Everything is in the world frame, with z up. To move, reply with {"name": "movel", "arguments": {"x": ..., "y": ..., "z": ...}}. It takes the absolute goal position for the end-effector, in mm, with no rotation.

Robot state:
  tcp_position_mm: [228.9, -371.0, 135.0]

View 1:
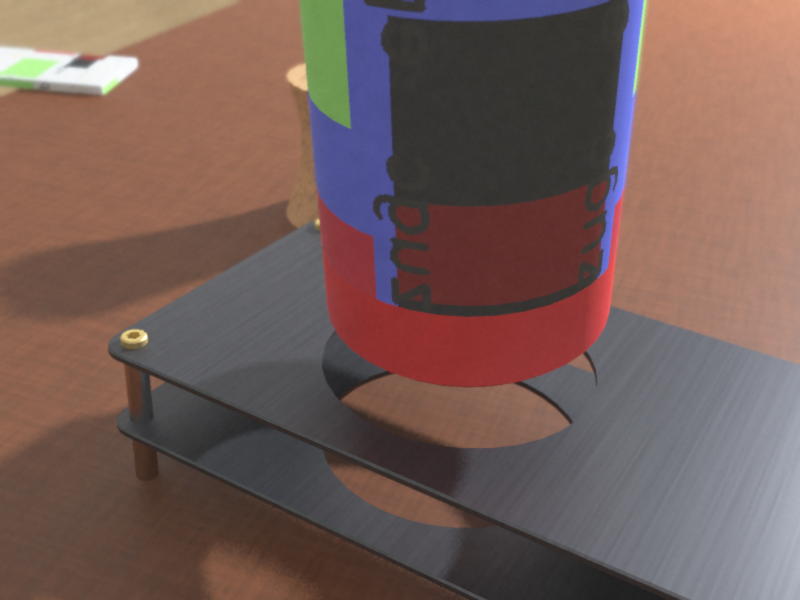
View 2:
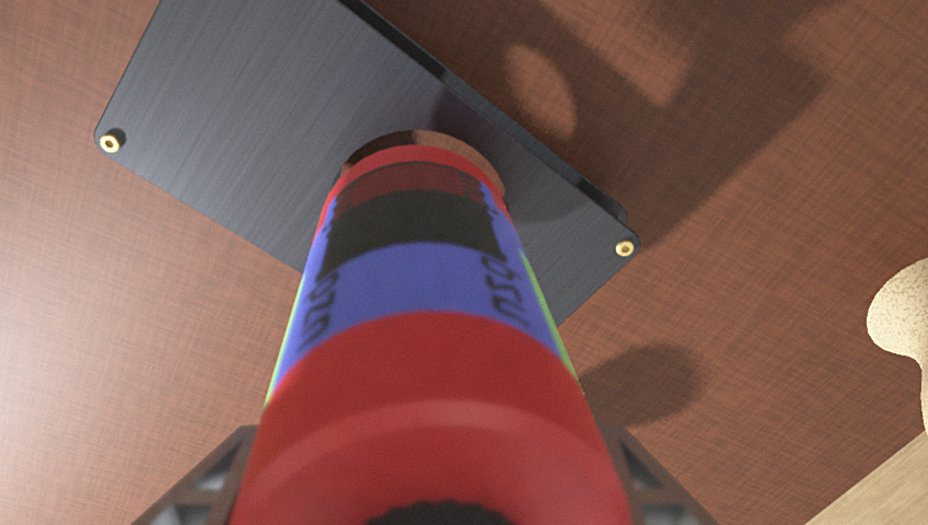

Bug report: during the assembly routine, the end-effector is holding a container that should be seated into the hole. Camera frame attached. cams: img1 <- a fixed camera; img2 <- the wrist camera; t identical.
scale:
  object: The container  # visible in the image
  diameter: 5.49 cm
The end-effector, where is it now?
[228.9, -371.0, 135.0]
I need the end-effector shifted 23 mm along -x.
{"name": "movel", "arguments": {"x": 205.9, "y": -371.0, "z": 135.0}}
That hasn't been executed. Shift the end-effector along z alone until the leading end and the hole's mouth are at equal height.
{"name": "movel", "arguments": {"x": 228.9, "y": -371.0, "z": 120.0}}
